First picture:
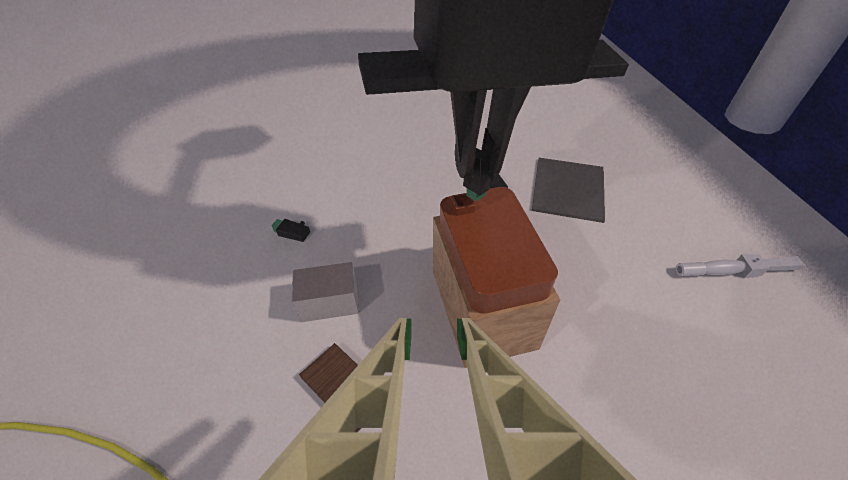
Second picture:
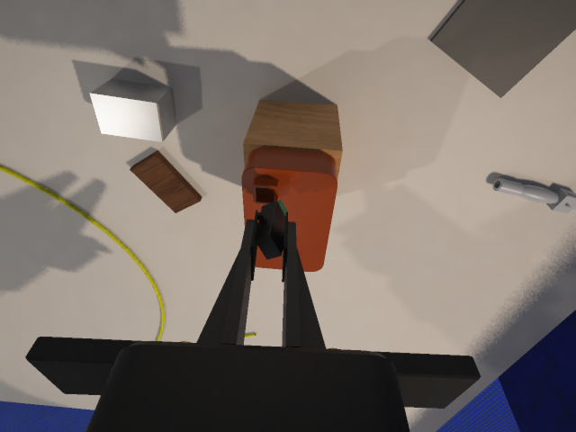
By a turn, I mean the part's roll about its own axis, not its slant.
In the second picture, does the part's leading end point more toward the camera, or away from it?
Away
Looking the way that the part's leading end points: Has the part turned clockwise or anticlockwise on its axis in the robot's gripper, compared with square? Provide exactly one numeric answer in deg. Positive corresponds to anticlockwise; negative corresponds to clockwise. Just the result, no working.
+29
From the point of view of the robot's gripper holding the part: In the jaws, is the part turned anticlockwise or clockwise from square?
Anticlockwise
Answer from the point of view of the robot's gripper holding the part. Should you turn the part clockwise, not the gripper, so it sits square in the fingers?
Yes
